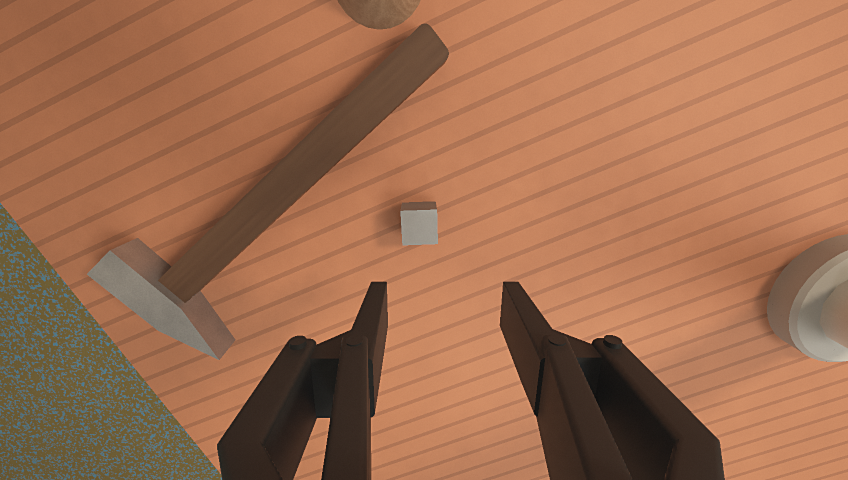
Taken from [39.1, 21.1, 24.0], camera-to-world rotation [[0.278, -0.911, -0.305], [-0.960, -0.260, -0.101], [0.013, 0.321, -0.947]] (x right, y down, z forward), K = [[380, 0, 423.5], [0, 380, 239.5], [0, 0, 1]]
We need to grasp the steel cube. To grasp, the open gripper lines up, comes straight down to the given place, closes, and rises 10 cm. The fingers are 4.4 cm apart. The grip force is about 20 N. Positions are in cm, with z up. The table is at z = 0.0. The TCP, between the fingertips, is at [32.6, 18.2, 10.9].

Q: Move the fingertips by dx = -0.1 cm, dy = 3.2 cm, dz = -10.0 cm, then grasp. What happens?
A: A finger hits the steel cube on the way in.

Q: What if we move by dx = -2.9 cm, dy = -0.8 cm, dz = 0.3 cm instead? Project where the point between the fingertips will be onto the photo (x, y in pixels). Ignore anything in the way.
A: [442, 374]

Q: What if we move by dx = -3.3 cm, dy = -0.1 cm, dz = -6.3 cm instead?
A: [422, 300]
